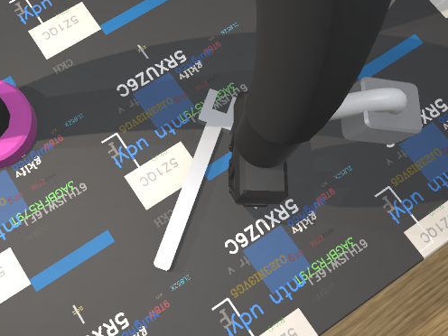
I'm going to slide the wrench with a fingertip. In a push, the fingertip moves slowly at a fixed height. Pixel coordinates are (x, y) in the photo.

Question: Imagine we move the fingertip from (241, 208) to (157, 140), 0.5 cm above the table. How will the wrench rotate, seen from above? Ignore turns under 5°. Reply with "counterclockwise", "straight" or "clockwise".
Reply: clockwise
